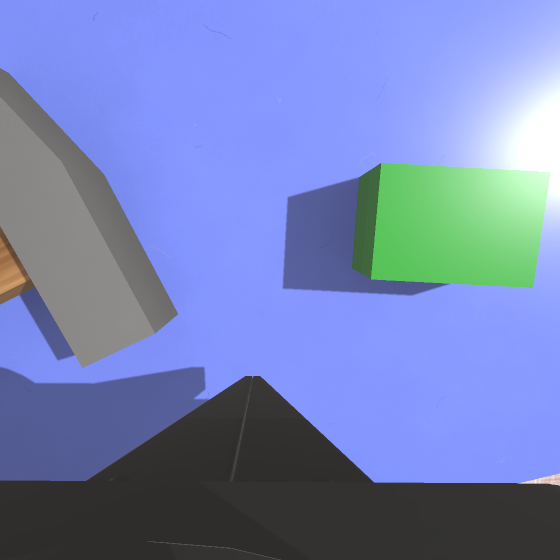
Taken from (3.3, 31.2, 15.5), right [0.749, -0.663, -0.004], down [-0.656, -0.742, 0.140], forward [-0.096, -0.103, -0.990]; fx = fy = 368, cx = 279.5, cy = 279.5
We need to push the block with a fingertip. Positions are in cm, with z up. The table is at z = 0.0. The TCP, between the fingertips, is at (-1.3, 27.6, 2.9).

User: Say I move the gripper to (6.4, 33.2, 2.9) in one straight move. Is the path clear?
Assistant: Yes.
